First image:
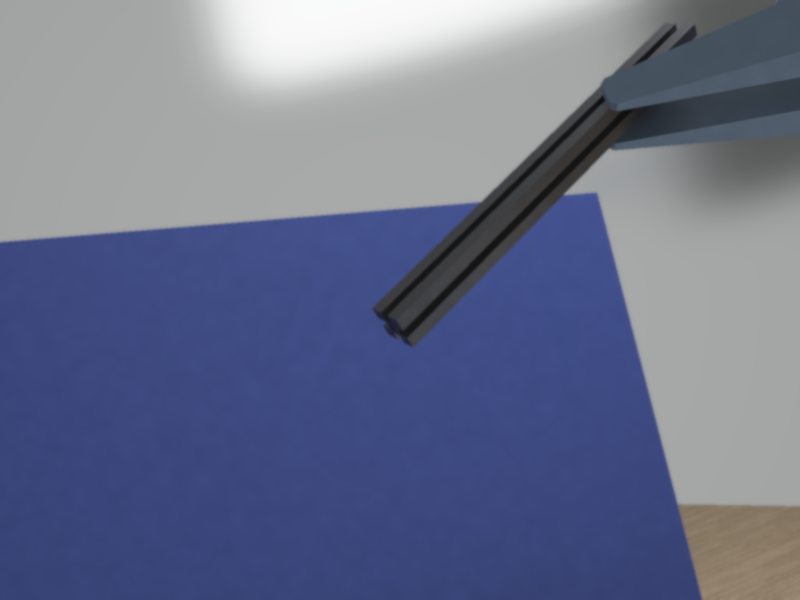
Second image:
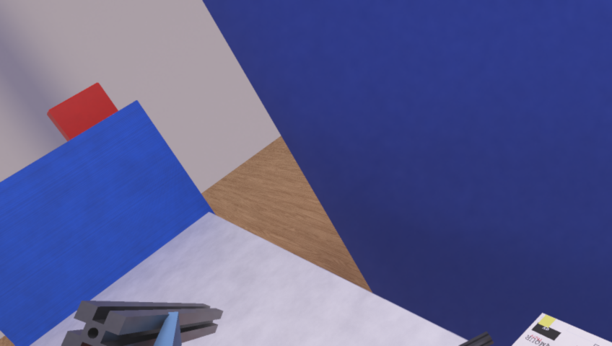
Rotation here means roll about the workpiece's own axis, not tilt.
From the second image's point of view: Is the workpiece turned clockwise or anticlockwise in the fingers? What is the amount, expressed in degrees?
clockwise, 20 deg
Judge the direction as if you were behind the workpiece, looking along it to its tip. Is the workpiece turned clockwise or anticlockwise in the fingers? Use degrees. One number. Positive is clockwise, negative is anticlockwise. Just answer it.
20
